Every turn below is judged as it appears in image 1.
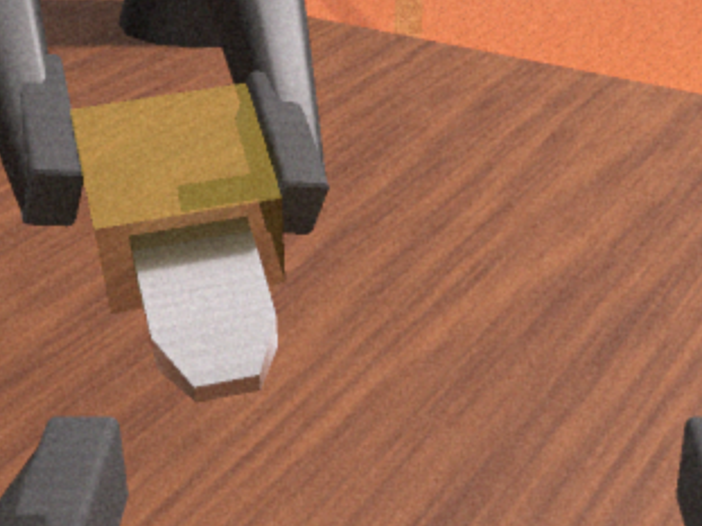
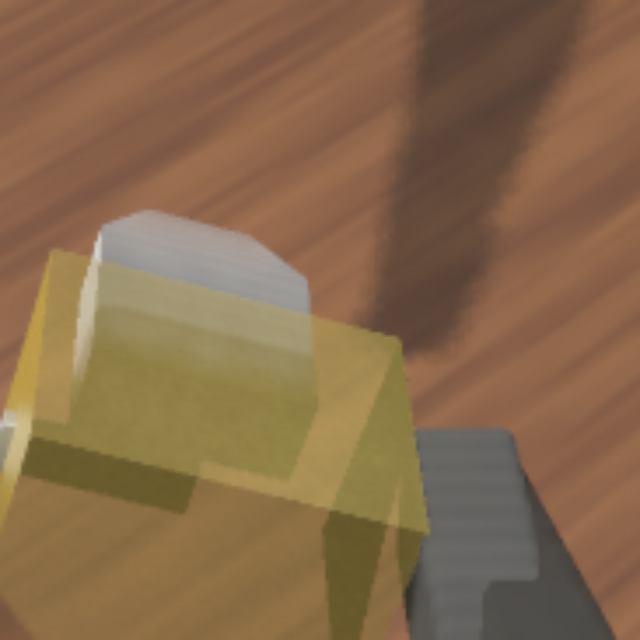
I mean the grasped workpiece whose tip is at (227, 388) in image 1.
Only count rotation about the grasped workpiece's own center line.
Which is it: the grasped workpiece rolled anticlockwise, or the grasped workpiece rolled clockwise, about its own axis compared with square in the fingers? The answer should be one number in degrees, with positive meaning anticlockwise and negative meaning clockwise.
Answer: 17
